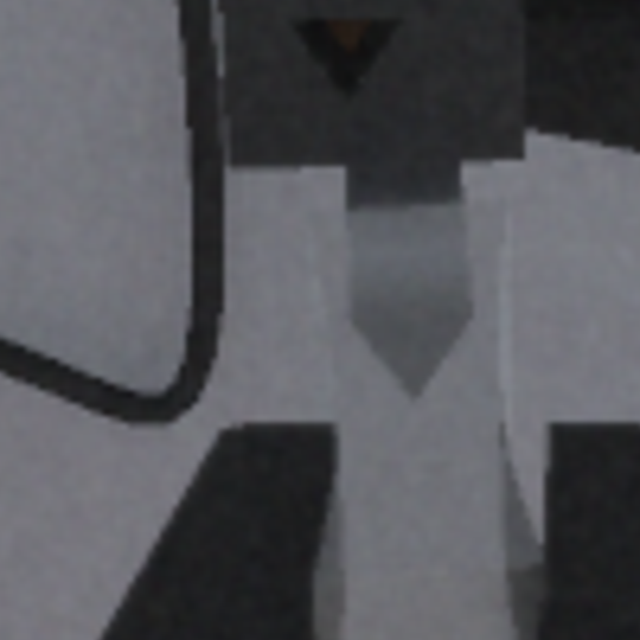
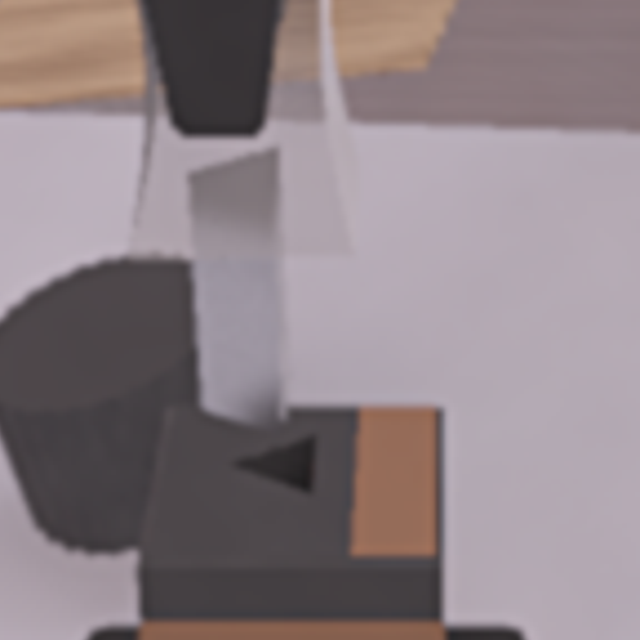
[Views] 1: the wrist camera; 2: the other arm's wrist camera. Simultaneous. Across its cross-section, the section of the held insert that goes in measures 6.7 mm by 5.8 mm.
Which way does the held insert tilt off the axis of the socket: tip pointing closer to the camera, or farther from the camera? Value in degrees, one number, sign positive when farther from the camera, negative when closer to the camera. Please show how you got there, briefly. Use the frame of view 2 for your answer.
If it were straight, the held insert would be seen about 56° from end-on
It's seen about 53° from end-on
Its tail end leans 56 - 53 = 3° closer to the camera, so its tip points farther from the camera
Answer: 3
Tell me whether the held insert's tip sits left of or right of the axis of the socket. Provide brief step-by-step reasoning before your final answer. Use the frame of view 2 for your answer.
Tip at (259, 409), socket at (285, 462)
Gap along the axis ≈ 6.8 mm
Pushed straight in, it lands at (262, 491)
Its miss has a component of 23.8 px left
Scale that way ≈ 14.11 px/mm
Offset = 23.8 / 14.11 = 1.7 mm
Answer: left
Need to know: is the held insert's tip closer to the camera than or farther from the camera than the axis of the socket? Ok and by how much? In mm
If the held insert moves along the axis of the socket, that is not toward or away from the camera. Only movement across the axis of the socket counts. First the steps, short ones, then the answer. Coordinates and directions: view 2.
View 2: tip at (259, 409), socket at (285, 462)
View 1: tip at (399, 132), socket at (345, 48)
Let g be the gap along the axis, d the offset away from view 2's camera, and s the offset to the right in view 2
s ≈ -1.7 mm
In view 2 it looks 3.7 mm out along the axis: 0.82 g + 0.58 d = 3.7
In view 1 it looks 3.5 mm across the axis (right is positive): -0.99 d - 0.16 s = 3.5
Solving: g = 6.8 mm, d = -3.3 mm
Answer: 3.3 mm closer
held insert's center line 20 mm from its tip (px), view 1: (413, 359)
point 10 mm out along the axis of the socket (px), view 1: (341, 148)
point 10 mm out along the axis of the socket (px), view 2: (281, 342)
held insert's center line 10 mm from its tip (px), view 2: (252, 287)
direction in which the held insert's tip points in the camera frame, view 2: [0.01, 0.90, 0.43]
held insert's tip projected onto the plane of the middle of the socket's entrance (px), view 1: (401, 65)
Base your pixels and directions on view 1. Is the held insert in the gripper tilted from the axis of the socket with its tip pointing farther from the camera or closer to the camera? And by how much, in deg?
0 degrees
